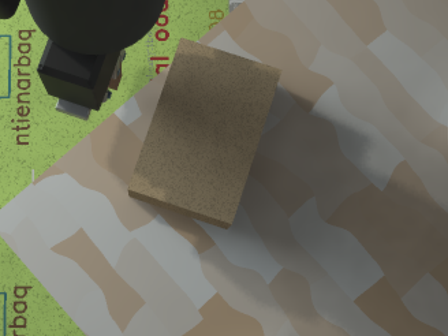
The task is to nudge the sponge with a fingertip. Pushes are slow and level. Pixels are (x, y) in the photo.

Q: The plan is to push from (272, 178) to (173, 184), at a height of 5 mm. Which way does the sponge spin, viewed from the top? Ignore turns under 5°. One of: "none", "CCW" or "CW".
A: CW
